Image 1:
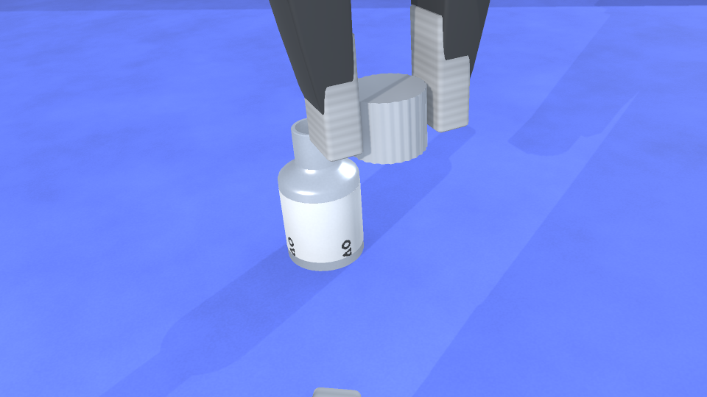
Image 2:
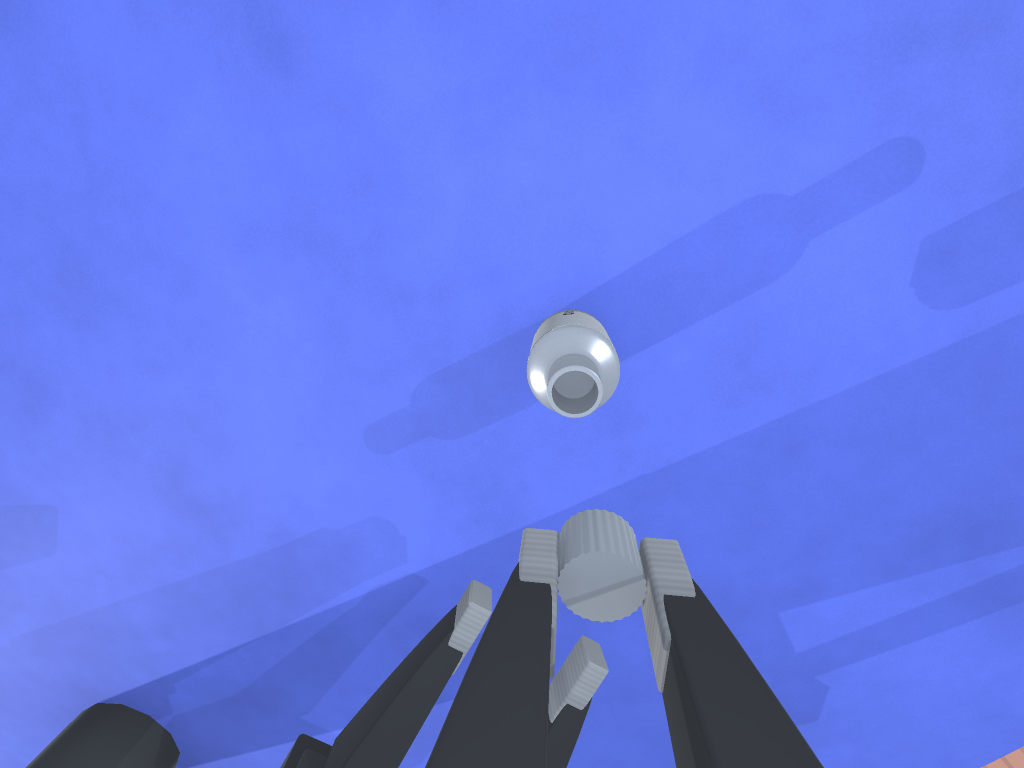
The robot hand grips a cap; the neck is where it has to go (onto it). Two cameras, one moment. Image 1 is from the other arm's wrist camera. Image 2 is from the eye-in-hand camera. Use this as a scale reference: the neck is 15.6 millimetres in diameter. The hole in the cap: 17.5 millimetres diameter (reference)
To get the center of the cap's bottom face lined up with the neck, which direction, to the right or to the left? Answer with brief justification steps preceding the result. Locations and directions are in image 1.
Leading end at (388, 145), neck at (313, 125)
Gap along the axis ≈ 8.8 mm
Pushed straight on, it lands at (388, 172)
Its miss has a component of 71.4 px to the right
Scale that way ≈ 3.16 px/mm
Offset = 71.4 / 3.16 = 22.6 mm
Final answer: left
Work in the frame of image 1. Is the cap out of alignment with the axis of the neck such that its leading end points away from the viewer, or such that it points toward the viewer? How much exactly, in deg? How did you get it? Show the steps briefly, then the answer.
Leading end at (388, 145)
10 mm back along its center line: (386, 112)
If it were straight, that would be at (387, 112)
The difference has a component of 0.1 px away from the viewer
At about 1.5 px/mm, that's 0.1 / 1.5 = 0.1 mm
Its tail end leans asin(0.1 / 10) = 1° that way, so its leading end points toward the viewer
Final answer: toward, 1 degree
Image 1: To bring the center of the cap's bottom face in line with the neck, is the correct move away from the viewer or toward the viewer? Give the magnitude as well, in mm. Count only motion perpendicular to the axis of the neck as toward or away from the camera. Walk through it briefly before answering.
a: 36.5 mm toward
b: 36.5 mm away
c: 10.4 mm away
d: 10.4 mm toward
Image 1: leading end at (388, 145), neck at (313, 125)
Image 2: leading end at (596, 541), neck at (574, 392)
Let g be the gap along the axis, d the offset away from image 1's camera, and s the offset to the right in image 1
s ≈ 22.6 mm
In image 1 it looks -7.6 mm out along the axis: 0.91 g + 0.41 d - 0.03 s = -7.6
In image 2 it looks 43.3 mm out along the axis: 0.34 g - 0.82 d + 0.46 s = 43.3
Solving: g = 8.8 mm, d = -36.5 mm
Final answer: b
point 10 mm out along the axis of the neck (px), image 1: (310, 98)
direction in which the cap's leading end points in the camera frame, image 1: [0.08, 0.85, 0.52]
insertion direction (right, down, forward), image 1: [0.06, 0.85, 0.53]
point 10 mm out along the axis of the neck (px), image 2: (576, 406)
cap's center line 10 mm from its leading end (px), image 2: (599, 566)
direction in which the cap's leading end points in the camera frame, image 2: [0.12, -0.31, 0.94]
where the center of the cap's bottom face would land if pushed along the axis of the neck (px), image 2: (594, 522)
